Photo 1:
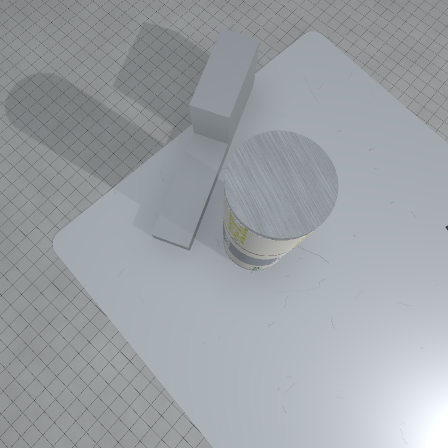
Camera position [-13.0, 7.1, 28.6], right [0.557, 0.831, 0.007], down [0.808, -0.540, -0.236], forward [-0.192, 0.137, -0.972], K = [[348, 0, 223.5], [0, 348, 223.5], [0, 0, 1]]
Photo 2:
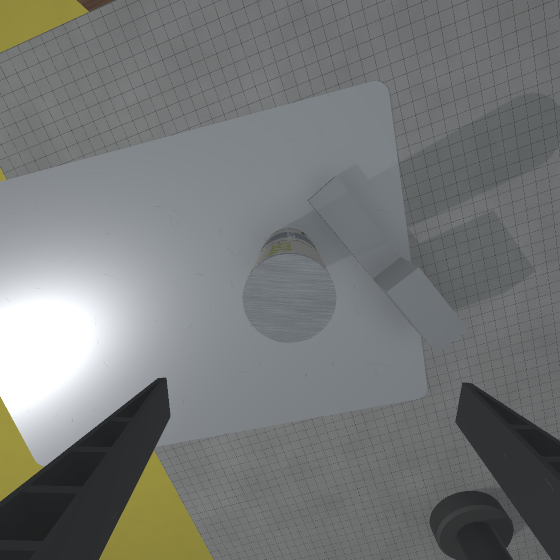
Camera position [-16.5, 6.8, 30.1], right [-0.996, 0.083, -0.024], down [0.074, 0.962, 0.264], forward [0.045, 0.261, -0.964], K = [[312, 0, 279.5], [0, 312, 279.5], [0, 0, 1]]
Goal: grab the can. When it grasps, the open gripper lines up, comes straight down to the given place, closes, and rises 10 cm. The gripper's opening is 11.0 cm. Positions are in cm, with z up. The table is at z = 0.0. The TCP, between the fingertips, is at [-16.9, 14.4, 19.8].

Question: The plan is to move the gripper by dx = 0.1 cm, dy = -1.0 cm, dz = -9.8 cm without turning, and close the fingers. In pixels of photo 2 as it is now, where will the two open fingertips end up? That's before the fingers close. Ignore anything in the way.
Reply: [218, 294] and [381, 296]

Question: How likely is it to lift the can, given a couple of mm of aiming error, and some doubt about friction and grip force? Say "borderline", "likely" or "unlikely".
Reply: likely

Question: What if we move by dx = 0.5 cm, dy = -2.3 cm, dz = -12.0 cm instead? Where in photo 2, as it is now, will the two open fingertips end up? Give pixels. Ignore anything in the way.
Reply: [216, 269] and [366, 270]

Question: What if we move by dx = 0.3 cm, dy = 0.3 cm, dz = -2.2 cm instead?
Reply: [181, 373] and [425, 377]
